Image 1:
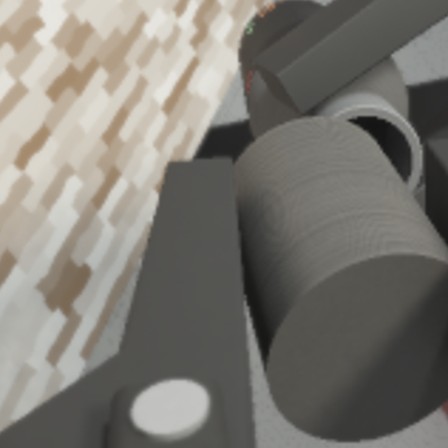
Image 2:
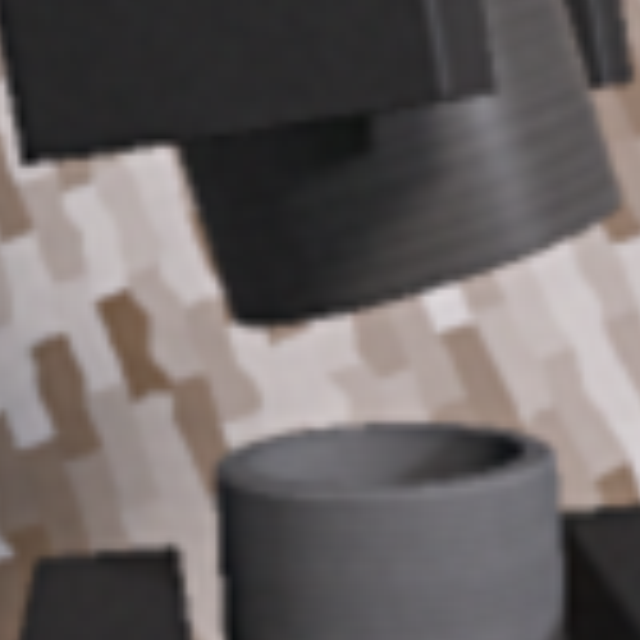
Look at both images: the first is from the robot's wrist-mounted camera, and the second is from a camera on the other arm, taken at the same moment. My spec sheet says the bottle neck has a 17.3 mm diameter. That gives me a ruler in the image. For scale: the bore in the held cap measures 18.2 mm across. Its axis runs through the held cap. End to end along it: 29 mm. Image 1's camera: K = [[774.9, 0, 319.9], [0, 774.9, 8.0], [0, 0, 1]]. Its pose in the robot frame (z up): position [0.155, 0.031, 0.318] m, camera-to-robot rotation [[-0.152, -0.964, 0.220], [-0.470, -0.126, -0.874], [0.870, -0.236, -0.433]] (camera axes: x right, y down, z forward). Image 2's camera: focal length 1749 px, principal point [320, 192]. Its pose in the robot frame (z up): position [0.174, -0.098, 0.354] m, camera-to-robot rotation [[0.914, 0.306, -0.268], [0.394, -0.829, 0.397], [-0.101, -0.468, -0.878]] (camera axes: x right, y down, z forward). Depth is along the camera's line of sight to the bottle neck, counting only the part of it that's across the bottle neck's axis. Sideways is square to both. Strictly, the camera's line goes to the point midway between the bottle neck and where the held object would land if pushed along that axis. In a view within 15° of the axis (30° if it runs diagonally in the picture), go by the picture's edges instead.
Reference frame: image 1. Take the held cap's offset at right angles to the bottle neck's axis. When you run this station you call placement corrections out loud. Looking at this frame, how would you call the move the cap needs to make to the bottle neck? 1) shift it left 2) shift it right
2
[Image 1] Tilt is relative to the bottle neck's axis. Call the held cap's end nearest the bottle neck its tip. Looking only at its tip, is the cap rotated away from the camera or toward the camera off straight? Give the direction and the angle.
Toward the camera, 15°
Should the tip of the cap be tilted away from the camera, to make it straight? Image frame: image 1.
Yes
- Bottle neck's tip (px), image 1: [365, 163]
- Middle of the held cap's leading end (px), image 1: [307, 192]
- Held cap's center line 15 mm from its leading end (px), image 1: [339, 263]
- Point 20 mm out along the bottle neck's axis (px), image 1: [396, 213]
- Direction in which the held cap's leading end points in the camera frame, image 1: [-0.26, -0.32, 0.91]
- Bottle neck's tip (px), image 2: [384, 453]
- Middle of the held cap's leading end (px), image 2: [426, 261]
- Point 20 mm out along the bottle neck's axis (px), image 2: [366, 57]
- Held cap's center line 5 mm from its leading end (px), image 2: [399, 175]
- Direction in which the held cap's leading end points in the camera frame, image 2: [0.31, 0.95, 0.08]
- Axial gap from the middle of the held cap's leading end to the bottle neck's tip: 8.8 mm
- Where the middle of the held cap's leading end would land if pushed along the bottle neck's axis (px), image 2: [433, 418]
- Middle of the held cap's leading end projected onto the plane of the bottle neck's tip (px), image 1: [300, 172]
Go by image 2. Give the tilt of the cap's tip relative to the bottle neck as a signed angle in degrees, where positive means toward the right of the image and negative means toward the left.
+15°
